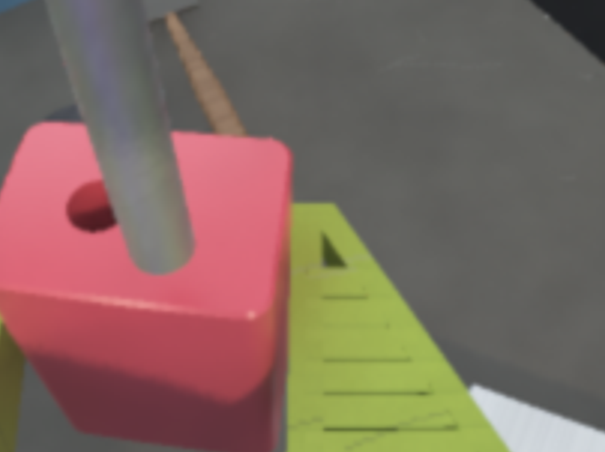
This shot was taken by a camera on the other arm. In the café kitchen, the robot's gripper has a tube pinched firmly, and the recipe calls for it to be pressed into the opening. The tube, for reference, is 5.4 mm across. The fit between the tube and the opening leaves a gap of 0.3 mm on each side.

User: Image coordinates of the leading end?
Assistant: [162, 246]

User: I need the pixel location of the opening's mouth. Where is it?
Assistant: [97, 205]

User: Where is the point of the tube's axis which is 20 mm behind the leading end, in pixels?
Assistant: [108, 53]

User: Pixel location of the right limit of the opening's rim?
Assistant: [128, 197]

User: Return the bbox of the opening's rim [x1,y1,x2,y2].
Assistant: [65, 180, 129, 232]

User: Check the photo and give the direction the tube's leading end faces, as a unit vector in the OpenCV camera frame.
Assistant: [0.04, 0.64, 0.77]

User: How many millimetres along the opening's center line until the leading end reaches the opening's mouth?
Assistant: 5.7 mm

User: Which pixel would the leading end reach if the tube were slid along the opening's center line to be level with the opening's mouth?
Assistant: [170, 283]

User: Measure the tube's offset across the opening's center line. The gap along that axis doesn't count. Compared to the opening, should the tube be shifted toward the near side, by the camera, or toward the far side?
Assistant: Toward the far side, 10.1 mm.

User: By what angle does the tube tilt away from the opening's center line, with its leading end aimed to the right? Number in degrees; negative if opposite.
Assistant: 2

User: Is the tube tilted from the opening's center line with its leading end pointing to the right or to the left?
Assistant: right

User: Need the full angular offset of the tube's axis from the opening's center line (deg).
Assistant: 3°
